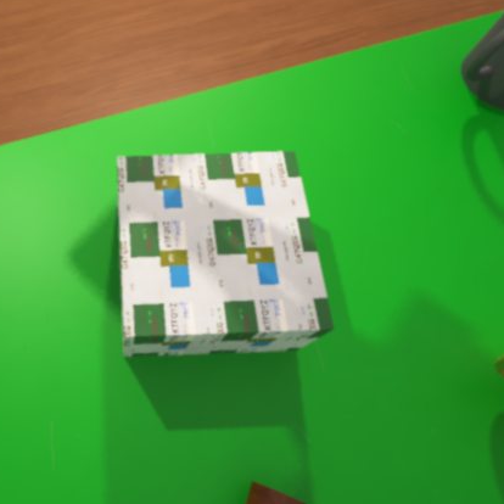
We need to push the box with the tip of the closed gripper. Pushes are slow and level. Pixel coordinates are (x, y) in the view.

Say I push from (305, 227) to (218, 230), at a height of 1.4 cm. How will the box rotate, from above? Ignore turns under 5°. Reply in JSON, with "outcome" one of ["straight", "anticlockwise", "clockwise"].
{"outcome": "anticlockwise"}

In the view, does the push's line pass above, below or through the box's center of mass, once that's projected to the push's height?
Above it

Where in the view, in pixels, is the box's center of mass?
(208, 255)

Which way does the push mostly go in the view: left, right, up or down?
left
